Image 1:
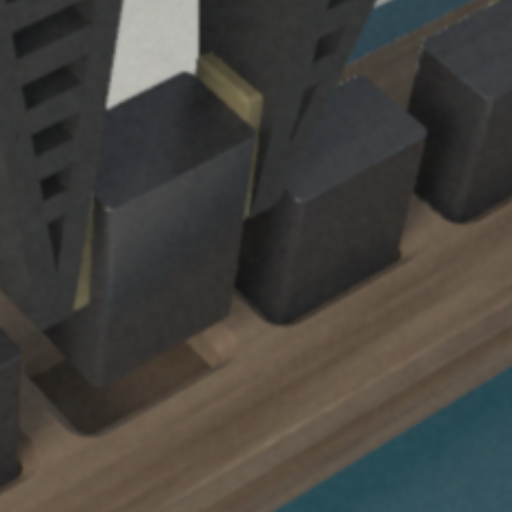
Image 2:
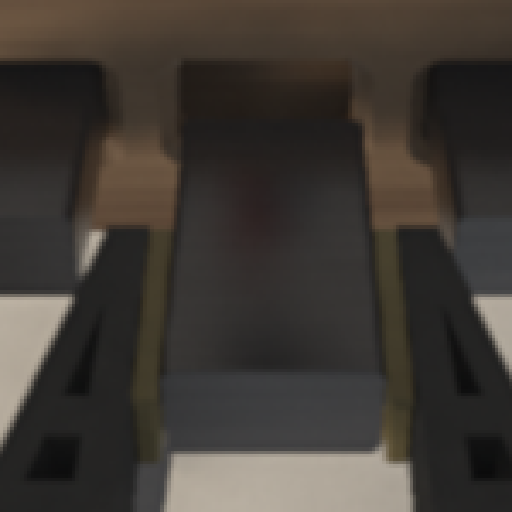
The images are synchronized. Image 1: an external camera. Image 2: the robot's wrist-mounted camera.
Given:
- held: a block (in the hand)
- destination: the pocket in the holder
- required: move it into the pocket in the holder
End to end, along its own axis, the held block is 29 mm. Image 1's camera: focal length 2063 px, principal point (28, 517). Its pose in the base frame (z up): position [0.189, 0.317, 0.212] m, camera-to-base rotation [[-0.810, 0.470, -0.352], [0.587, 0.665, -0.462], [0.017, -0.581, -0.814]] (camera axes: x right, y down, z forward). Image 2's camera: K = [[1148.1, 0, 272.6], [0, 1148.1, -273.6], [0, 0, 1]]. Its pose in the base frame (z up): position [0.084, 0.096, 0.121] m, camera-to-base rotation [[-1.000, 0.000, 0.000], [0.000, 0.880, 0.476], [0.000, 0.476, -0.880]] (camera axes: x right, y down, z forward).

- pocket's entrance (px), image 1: (123, 352)
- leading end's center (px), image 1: (133, 318)
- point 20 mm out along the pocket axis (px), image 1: (133, 234)
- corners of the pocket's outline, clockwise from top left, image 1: (17, 355), (158, 279), (227, 348), (86, 429)
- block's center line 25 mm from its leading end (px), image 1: (147, 162)
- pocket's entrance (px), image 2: (265, 115)
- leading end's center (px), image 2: (273, 158)
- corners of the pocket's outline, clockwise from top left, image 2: (172, 72), (358, 72), (354, 155), (177, 155)
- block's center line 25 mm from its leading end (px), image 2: (273, 376)
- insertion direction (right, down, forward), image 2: [0.00, -0.48, 0.88]
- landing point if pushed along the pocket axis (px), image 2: (273, 117)
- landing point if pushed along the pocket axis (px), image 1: (130, 351)
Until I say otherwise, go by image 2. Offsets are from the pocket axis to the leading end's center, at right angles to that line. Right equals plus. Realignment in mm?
-1 mm
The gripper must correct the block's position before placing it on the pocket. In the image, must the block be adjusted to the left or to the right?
To the left
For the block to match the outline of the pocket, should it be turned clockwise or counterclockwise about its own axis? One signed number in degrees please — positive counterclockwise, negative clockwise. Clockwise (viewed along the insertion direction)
0
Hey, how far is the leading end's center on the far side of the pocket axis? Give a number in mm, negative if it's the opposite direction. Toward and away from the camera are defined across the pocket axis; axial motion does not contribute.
0
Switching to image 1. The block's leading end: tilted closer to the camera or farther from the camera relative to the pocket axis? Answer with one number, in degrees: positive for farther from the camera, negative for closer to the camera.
0
